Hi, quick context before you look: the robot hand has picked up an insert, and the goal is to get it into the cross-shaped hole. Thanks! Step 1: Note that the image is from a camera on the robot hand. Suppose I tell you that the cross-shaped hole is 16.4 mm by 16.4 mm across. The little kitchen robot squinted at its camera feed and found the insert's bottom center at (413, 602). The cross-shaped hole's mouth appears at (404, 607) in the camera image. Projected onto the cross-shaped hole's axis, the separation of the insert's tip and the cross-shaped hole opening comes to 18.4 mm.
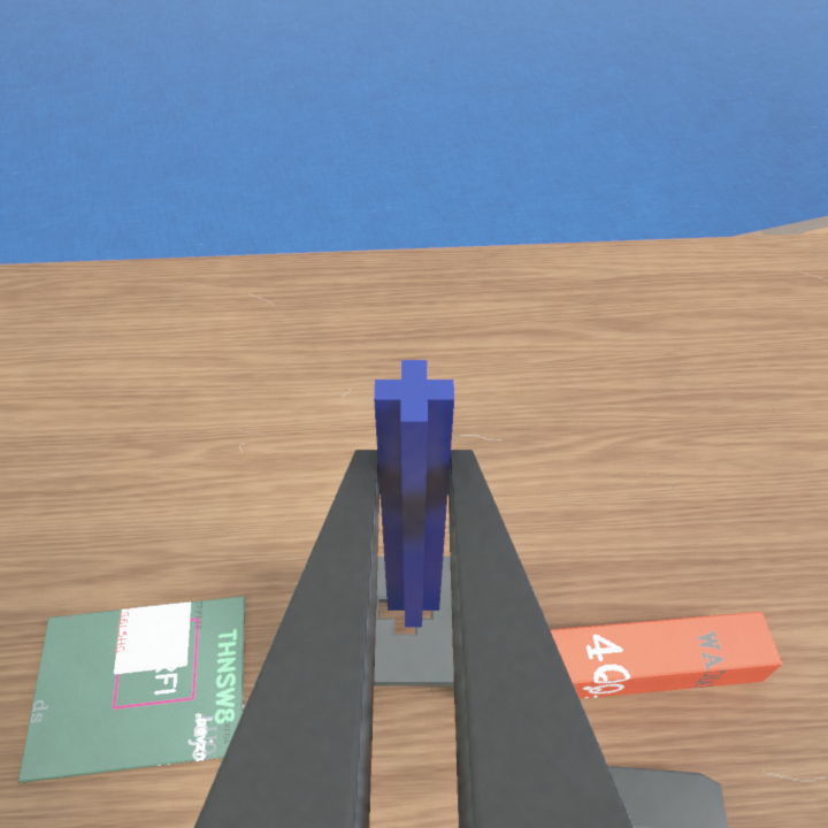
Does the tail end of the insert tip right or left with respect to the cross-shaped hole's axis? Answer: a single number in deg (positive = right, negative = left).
0
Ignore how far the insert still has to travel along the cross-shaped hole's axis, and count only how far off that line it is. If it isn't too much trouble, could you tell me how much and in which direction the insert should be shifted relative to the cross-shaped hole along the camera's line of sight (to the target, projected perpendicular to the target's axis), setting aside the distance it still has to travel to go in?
6.3 mm away from the camera
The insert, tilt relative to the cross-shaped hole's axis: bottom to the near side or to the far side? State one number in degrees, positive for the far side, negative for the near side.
0
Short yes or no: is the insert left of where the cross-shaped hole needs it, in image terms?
No
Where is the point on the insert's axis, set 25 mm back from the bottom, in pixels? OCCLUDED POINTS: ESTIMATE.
(413, 563)
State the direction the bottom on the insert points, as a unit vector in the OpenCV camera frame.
[0.00, 0.61, 0.79]
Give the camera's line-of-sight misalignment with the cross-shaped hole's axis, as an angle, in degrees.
23
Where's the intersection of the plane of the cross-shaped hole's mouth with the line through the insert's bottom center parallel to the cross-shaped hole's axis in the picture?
(413, 626)
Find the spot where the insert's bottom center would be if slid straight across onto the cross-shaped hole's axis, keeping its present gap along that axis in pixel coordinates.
(404, 582)
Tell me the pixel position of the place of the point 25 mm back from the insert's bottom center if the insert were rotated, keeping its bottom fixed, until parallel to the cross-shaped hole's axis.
(413, 563)
